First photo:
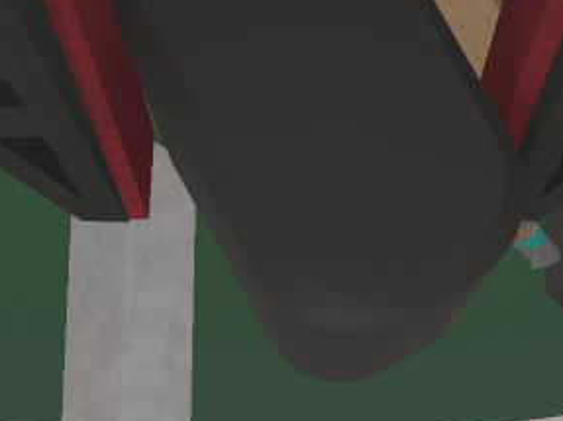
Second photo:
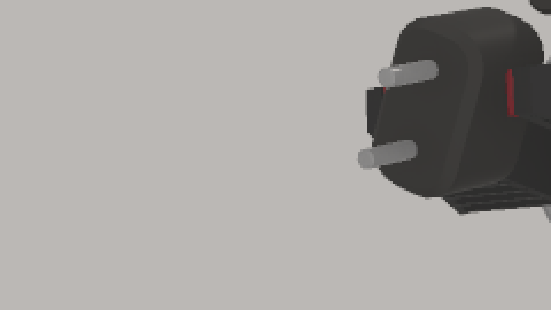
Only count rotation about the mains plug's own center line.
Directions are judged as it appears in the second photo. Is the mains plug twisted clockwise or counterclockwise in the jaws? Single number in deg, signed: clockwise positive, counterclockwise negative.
+29
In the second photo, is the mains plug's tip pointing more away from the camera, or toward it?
Toward
